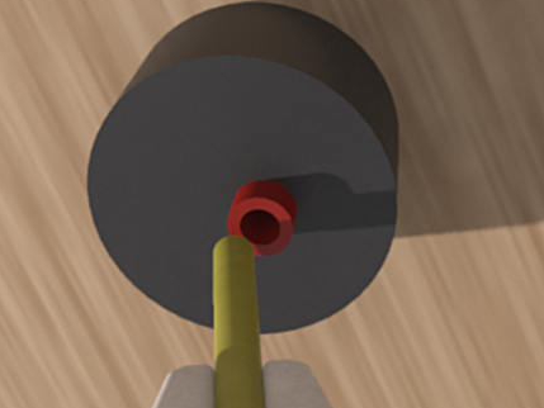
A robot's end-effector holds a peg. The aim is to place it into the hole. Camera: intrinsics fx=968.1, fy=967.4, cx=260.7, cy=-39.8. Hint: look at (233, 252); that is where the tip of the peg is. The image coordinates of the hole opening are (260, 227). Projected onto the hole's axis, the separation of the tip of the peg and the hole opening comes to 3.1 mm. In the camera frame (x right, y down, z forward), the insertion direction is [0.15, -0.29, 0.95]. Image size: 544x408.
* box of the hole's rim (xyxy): [239, 209, 280, 245]
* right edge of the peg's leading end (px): (253, 256)
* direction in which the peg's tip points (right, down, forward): [-0.05, -0.29, 0.96]
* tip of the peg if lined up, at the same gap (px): (257, 237)
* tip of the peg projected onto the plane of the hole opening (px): (236, 243)
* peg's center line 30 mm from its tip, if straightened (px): (198, 371)
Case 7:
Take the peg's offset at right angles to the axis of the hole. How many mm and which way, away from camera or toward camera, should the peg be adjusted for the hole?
4.5 mm toward the camera.
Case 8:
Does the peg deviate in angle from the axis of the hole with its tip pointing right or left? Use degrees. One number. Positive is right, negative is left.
-11
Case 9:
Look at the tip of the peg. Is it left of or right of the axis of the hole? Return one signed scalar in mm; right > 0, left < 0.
-3.2
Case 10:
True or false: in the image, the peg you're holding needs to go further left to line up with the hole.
False
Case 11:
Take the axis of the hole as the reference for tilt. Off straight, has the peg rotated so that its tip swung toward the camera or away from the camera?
Away from the camera
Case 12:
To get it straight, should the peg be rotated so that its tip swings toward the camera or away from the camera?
Toward the camera
